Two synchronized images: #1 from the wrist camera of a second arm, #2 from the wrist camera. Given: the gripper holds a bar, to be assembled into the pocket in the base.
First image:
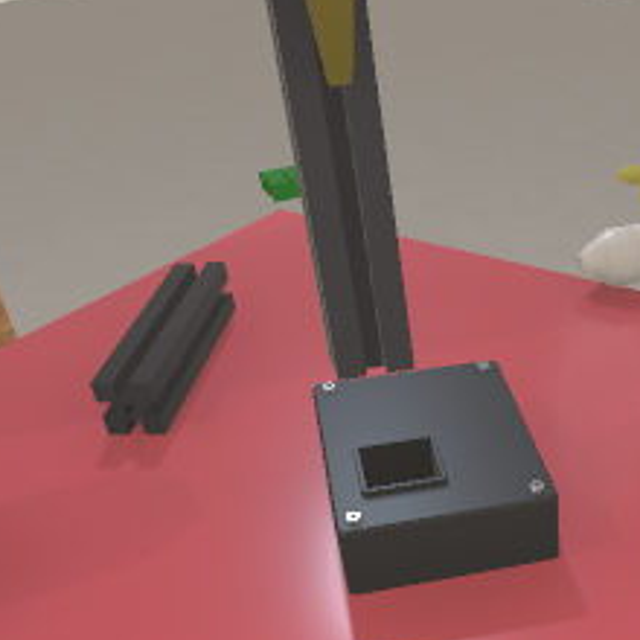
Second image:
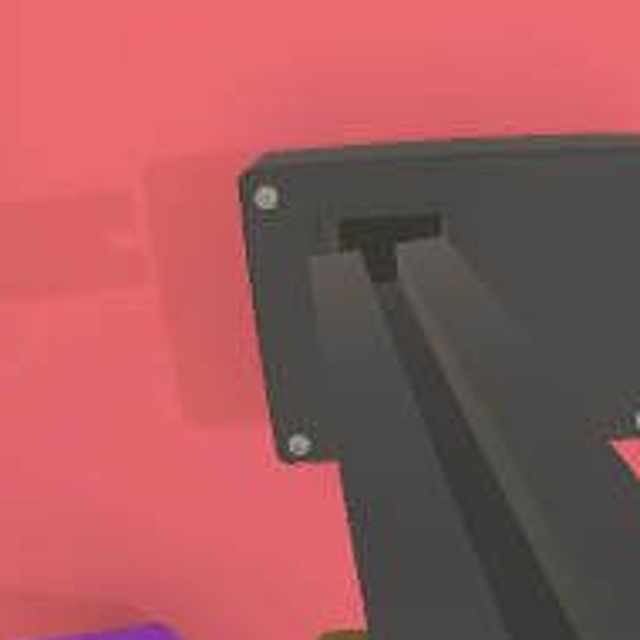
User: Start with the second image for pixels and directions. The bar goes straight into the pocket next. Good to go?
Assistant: Not yet. Swing the bar's back end 9 deg left, pivoting on its tip. Roll it 3 deg clockwise, as seen from its back end. Move the bar 0.0036 m to the far side. Then push it straight in.
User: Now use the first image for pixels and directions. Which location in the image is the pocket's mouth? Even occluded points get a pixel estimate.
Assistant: (399, 461)
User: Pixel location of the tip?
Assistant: (371, 362)
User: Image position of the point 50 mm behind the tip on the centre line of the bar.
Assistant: (339, 161)
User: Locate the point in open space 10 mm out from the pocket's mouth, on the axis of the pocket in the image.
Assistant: (394, 432)
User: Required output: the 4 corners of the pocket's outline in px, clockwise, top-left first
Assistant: (357, 447), (429, 436), (442, 476), (366, 488)
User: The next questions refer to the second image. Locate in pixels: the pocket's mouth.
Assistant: (388, 272)
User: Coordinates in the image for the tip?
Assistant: (385, 311)
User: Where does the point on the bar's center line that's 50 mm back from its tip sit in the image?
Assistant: (455, 487)
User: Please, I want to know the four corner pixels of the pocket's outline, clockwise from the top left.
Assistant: (325, 220), (442, 212), (448, 322), (336, 330)
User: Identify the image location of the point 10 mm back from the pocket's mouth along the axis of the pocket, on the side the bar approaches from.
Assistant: (386, 289)
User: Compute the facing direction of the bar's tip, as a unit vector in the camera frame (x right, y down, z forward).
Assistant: [-0.26, -0.35, 0.90]
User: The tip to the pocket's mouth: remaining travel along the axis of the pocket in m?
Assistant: 0.0319 m
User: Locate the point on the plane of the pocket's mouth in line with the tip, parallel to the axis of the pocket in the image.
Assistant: (391, 254)
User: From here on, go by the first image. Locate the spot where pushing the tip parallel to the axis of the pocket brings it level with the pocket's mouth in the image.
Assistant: (386, 462)
